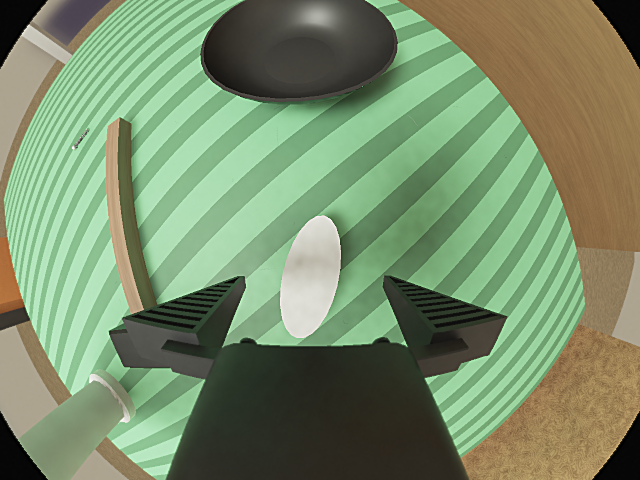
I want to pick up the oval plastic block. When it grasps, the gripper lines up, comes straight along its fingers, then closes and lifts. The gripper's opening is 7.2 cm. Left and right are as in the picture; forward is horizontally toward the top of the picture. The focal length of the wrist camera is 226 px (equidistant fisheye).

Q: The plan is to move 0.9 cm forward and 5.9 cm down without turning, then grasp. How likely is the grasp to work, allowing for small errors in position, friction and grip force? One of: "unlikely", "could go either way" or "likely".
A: likely

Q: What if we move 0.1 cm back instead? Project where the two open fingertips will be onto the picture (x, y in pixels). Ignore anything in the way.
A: [245, 283] and [383, 283]

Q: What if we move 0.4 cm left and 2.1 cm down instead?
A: [249, 273] and [366, 273]

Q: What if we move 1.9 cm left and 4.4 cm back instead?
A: [221, 351] and [345, 357]

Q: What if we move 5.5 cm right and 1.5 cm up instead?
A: [357, 289] and [482, 280]

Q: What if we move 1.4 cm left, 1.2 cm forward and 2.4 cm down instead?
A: [235, 254] and [350, 254]

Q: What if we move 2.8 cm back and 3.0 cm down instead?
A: [261, 313] and [368, 312]

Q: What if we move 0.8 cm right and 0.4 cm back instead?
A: [261, 289] and [397, 287]

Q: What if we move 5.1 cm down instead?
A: [265, 266] and [362, 266]
